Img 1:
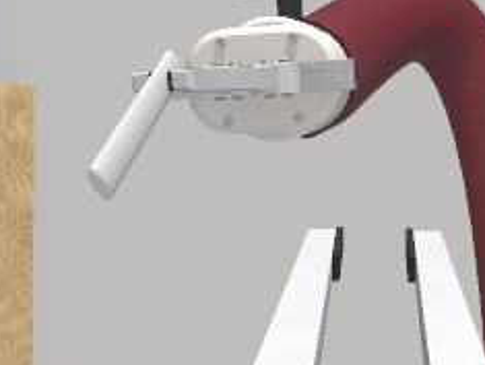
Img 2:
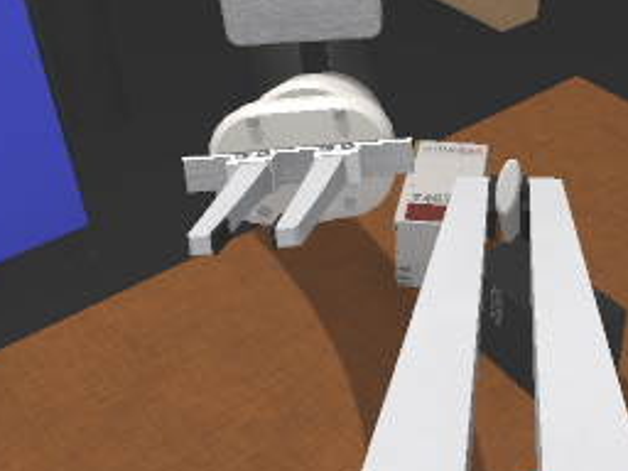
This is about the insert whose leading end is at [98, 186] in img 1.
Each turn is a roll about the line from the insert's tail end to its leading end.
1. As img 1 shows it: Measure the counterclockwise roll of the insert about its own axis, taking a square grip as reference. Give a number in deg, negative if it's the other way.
9
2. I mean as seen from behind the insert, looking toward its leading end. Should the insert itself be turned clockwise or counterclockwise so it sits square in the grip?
Counterclockwise
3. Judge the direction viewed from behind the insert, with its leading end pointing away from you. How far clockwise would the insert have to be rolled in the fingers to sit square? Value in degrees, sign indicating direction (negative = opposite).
-9
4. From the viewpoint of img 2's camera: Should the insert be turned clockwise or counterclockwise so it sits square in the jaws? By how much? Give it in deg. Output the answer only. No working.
Counterclockwise, 9°
